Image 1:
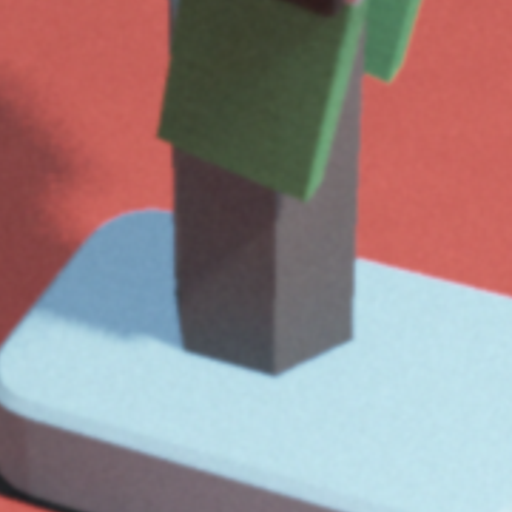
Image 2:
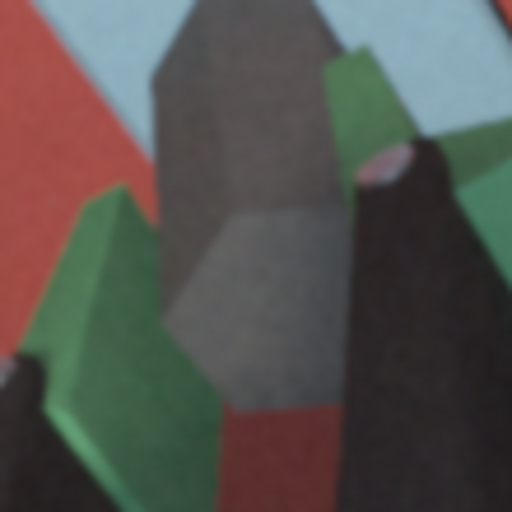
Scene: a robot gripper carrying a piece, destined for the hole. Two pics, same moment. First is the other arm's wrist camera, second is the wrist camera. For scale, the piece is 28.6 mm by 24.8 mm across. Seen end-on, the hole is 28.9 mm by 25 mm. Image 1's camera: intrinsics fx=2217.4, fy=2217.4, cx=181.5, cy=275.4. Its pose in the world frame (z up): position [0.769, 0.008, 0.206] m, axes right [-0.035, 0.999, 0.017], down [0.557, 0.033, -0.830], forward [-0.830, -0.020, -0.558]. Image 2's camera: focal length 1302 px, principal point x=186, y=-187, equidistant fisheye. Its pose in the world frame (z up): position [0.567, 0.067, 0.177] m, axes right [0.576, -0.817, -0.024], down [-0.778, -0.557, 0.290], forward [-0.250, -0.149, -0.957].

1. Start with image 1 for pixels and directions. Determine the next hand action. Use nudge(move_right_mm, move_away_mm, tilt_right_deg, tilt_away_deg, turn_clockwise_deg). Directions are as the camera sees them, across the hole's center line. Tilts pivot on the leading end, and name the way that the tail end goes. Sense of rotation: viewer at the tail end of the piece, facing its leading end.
nudge(0.0, 0.0, 0, 0, 0)

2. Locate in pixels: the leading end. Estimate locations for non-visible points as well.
x=262, y=313

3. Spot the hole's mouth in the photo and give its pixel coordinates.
x=262, y=314

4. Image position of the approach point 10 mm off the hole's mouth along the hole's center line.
x=263, y=261

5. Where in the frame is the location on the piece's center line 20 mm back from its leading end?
x=263, y=204

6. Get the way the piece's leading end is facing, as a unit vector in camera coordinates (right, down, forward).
[0.02, 0.79, 0.62]

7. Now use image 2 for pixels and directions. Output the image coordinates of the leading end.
x=254, y=74

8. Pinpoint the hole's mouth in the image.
x=254, y=73

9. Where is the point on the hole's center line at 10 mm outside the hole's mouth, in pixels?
x=261, y=106

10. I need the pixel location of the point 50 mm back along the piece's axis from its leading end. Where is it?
x=300, y=284

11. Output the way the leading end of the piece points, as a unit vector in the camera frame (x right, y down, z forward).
[-0.05, -0.25, 0.97]

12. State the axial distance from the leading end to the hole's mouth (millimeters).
0.2 mm

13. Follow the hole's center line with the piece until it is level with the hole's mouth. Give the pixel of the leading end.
x=254, y=73

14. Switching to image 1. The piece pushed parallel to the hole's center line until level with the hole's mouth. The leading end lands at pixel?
x=262, y=314
